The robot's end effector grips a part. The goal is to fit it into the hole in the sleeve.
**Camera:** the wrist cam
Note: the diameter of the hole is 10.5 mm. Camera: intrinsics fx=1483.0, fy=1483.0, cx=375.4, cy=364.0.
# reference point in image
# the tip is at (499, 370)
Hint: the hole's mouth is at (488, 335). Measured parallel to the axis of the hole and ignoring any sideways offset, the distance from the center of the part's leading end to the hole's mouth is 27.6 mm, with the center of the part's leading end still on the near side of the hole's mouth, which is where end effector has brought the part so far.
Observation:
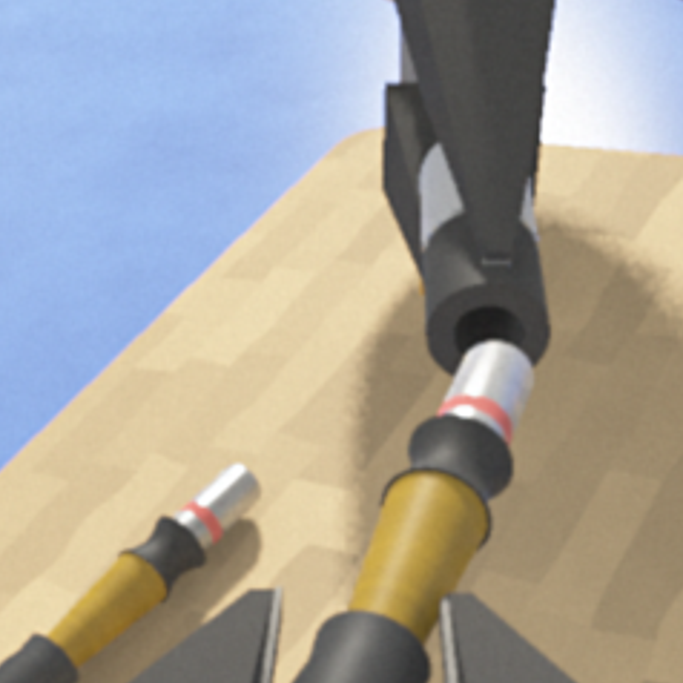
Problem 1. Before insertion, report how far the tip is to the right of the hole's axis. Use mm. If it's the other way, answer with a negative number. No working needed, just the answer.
+1.1

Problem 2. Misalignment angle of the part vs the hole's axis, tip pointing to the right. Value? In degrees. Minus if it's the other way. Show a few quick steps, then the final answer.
Tip at (499, 370)
50 mm back along its center line: (382, 635)
If it were straight, that would be at (529, 674)
The difference has a component of 142.1 px to the left
At about 10.12 px/mm, that's 142.1 / 10.12 = 14.0 mm
Its back end leans asin(14.0 / 50) = 16° that way, so its tip points to the right
Final answer: +16

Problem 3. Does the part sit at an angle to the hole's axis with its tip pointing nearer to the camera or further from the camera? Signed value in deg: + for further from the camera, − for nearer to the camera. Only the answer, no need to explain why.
+6

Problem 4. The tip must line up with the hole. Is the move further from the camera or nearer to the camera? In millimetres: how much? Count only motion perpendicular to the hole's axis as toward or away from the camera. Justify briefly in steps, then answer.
Tip at (499, 370), hole at (488, 335)
Gap along the axis ≈ 27.6 mm
Pushed straight in, it lands at (488, 252)
Its miss has a component of 81.8 px nearer to the camera
Scale that way ≈ 5.77 px/mm
Offset = 81.8 / 5.77 = 14.2 mm
Final answer: 14.2 mm further

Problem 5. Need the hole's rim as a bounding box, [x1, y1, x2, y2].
[452, 305, 523, 363]

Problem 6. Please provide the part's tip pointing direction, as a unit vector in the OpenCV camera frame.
[0.30, -0.52, 0.80]
